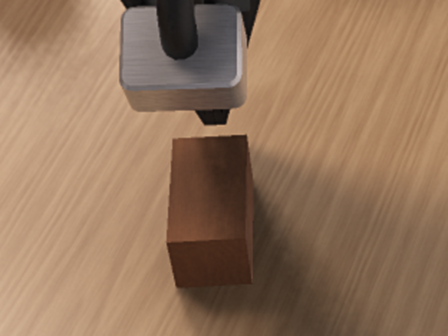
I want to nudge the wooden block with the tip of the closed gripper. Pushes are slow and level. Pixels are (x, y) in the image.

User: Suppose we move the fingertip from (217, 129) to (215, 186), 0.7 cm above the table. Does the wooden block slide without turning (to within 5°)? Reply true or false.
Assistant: true
